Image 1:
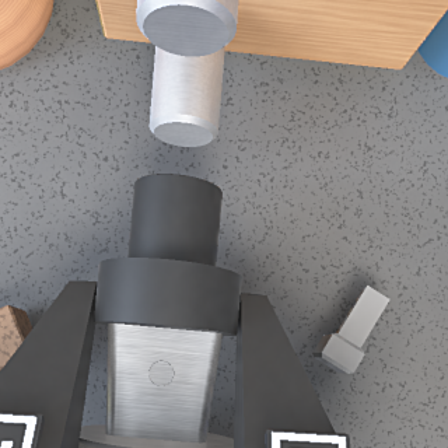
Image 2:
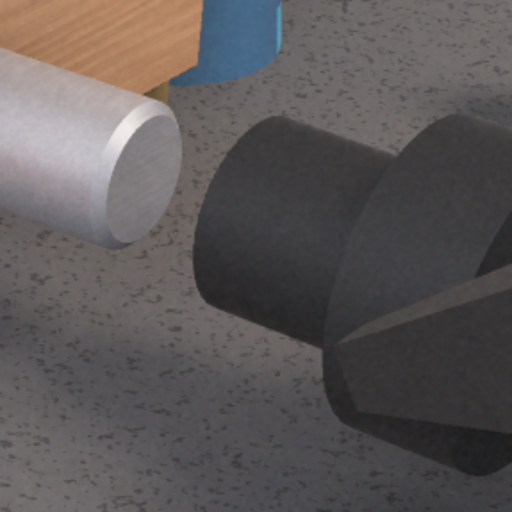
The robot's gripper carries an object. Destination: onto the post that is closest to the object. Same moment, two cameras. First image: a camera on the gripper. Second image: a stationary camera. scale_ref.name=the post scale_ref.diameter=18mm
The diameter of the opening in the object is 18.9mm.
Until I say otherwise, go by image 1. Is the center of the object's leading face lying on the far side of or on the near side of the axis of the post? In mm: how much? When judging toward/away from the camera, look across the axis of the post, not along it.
0.6 mm to the near side
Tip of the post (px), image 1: [183, 135]
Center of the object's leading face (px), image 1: [178, 188]
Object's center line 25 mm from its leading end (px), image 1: [170, 284]
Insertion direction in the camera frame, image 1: [0.08, -1.00, 0.02]
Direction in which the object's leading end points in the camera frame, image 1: [0.09, -1.00, 0.01]
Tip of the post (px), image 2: [144, 179]
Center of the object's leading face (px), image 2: [248, 211]
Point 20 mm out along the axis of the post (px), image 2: [292, 231]
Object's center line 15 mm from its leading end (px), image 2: [362, 253]
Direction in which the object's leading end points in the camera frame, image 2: [-0.76, -0.35, 0.55]
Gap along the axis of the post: 14.2 mm
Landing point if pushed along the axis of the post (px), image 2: [144, 175]
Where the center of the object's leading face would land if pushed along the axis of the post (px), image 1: [183, 134]
